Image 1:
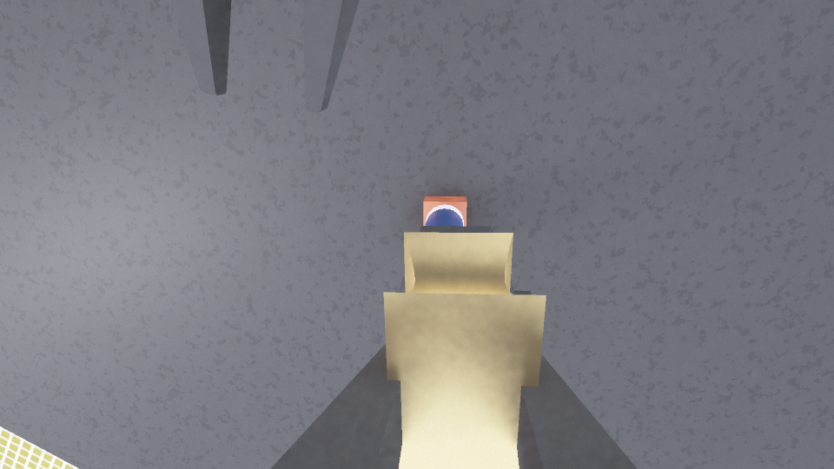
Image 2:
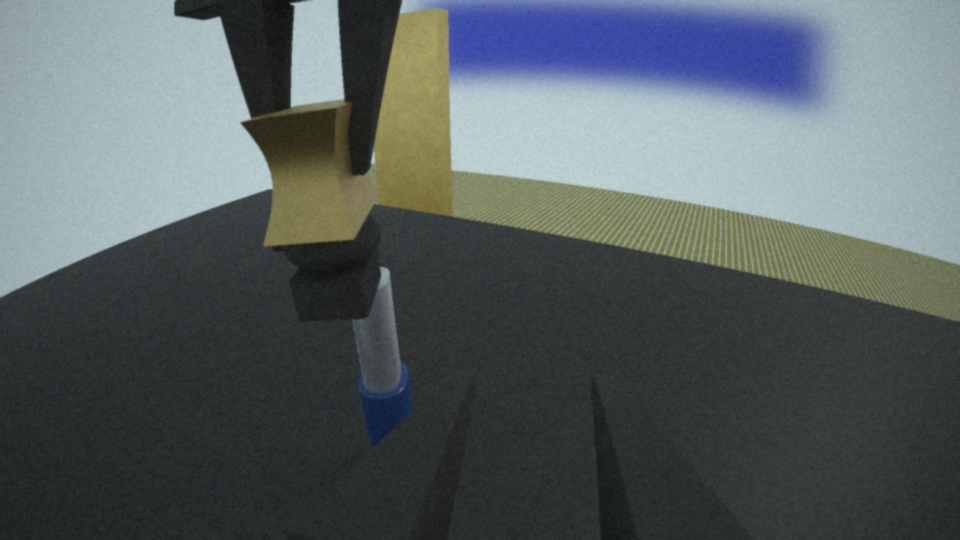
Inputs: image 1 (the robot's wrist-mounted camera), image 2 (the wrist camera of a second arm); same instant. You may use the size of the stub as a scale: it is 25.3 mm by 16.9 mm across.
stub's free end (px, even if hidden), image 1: [435, 310]
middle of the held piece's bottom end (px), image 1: [454, 270]
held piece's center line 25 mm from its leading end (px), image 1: [456, 300]
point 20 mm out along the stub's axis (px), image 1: [432, 339]
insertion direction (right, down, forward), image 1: [0.11, -0.31, 0.94]
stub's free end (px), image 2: [368, 278]
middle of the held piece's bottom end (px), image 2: [342, 296]
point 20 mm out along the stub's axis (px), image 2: [363, 233]
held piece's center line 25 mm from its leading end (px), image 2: [331, 236]
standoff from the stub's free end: 1 mm
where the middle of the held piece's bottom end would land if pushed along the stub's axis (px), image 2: [343, 299]
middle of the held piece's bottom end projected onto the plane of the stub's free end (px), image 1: [454, 269]
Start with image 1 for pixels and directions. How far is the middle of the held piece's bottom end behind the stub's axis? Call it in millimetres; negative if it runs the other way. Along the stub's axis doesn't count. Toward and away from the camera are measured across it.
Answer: -18
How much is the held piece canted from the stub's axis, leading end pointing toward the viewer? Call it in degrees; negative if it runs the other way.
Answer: -1
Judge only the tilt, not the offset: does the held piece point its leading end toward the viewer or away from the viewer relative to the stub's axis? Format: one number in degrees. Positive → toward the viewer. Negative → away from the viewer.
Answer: -1
